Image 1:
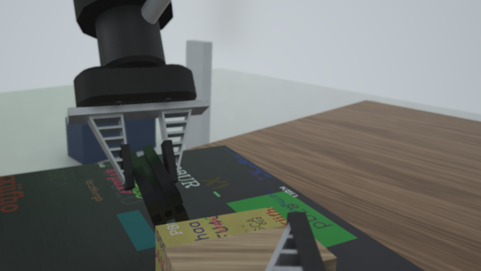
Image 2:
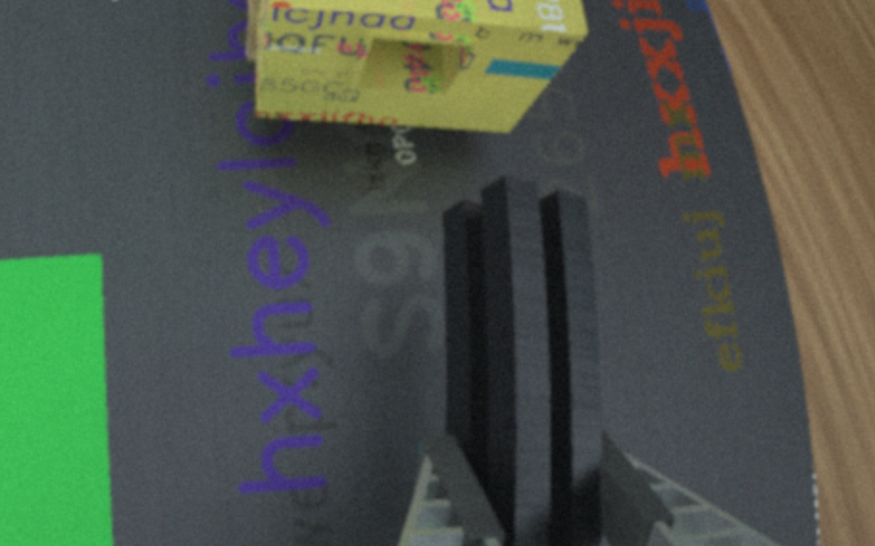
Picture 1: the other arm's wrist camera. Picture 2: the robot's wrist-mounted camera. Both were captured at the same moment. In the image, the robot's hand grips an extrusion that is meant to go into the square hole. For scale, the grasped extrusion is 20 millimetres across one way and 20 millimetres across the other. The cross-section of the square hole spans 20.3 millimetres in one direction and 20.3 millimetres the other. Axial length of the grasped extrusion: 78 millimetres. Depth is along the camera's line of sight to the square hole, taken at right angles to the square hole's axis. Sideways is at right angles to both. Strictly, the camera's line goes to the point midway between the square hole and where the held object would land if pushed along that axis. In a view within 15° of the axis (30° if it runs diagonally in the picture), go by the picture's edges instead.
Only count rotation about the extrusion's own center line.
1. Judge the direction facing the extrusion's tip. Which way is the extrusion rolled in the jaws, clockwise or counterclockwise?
counterclockwise
